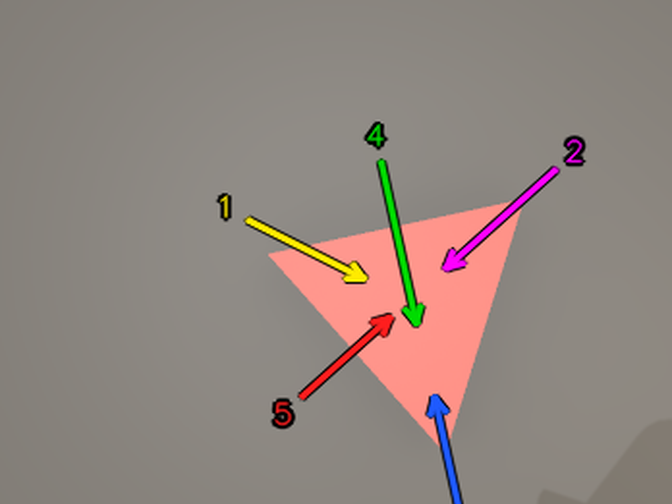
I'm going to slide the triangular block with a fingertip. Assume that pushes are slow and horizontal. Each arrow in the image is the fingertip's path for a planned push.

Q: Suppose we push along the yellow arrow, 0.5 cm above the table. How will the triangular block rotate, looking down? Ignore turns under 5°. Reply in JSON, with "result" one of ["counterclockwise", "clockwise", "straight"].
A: {"result": "counterclockwise"}
